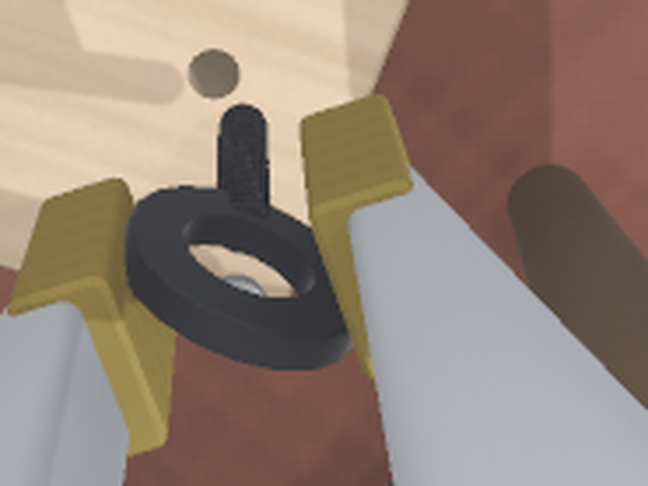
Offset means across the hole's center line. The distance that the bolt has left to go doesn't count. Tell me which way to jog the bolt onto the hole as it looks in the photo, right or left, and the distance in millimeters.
Left, 3 millimeters

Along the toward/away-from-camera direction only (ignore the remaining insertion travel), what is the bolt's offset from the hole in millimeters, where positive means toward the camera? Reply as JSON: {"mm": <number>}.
{"mm": -2}

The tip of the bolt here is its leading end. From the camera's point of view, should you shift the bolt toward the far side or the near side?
The near side
